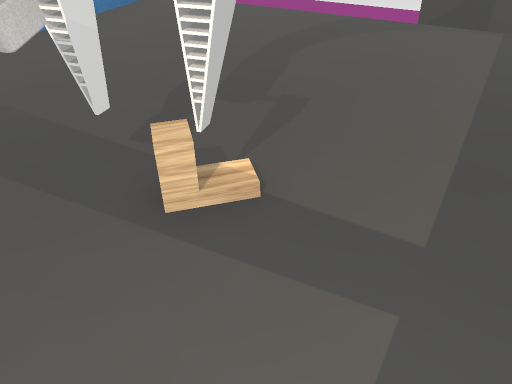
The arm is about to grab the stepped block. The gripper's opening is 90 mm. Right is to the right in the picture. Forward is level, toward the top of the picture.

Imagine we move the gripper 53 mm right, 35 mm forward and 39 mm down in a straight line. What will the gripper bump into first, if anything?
Nothing
